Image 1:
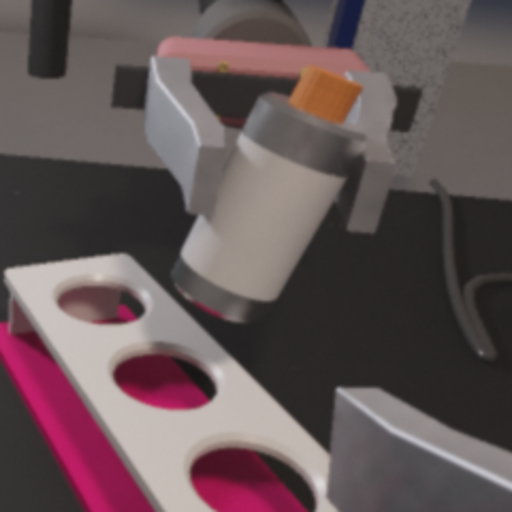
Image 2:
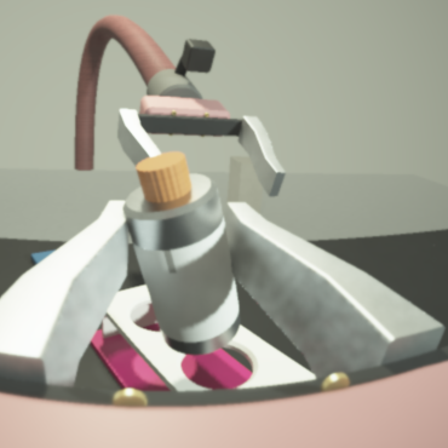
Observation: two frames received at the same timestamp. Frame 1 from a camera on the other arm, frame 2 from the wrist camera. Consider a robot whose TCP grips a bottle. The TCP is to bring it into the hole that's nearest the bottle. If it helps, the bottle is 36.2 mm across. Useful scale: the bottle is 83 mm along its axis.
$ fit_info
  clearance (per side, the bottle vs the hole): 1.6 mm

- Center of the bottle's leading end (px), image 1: [215, 297]
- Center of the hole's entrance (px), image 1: [165, 373]
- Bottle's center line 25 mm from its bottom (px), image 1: [248, 237]
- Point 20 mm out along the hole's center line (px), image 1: [173, 329]
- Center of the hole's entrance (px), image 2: [217, 361]
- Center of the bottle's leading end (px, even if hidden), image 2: [201, 328]
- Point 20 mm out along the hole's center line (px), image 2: [223, 332]
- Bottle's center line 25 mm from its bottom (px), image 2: [192, 288]
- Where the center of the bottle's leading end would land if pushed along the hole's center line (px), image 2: [194, 374]
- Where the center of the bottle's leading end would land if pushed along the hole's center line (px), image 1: [201, 364]

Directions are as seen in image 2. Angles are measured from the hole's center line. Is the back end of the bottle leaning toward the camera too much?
Yes

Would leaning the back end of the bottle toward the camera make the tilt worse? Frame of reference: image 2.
Yes

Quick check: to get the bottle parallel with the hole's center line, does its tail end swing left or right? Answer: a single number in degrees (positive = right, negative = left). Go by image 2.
+14

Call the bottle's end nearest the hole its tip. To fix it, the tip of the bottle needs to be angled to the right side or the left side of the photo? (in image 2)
It needs to be angled to the left side.

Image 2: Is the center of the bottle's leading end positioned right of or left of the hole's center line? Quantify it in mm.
10.6 mm left

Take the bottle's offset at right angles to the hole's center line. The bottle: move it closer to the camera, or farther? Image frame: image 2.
Farther

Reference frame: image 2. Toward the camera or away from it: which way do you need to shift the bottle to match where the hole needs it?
Away
